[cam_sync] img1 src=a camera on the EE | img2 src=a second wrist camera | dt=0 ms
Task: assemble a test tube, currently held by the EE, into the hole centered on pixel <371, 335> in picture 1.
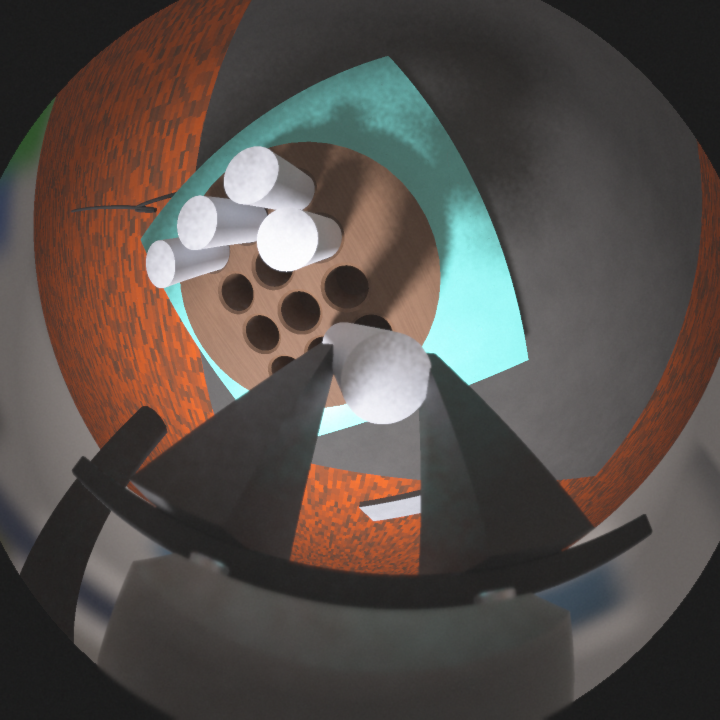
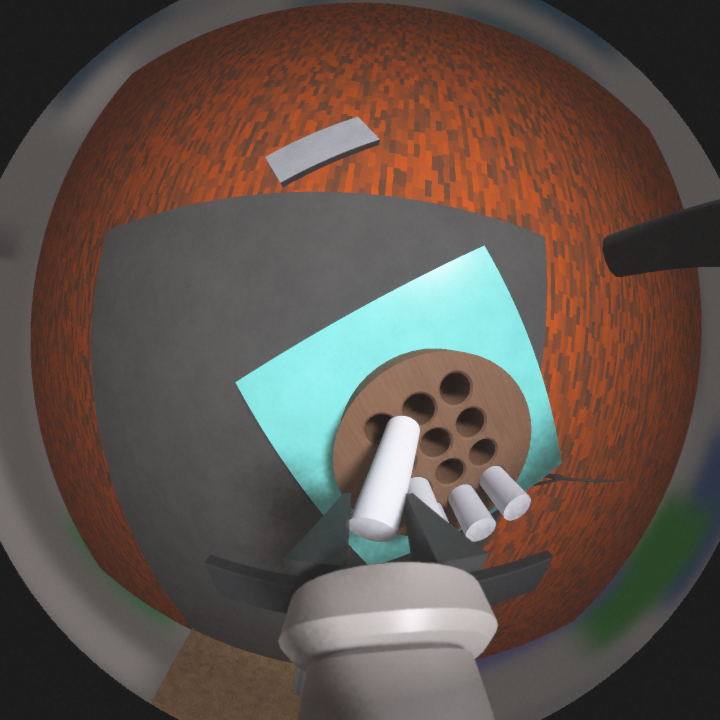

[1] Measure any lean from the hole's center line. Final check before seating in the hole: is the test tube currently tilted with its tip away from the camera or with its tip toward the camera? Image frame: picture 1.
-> It is tilted with its tip 22° away from the camera.
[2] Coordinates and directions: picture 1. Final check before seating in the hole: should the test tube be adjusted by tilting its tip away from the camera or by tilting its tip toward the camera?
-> It should be adjusted by tilting its tip 22° toward the camera.
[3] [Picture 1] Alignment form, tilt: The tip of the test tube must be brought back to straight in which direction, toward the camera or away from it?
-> The tip must be brought back 22° toward the camera.
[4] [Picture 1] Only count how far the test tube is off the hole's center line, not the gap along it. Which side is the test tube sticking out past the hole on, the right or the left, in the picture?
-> left
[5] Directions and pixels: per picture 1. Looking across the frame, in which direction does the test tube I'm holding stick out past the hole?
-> To the left.
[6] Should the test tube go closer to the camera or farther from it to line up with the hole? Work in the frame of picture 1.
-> Closer
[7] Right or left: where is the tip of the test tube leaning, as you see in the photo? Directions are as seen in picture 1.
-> left
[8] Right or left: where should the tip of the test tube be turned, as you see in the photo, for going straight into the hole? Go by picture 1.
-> right
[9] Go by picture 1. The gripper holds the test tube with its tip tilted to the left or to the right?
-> The tip is tilted to the left.
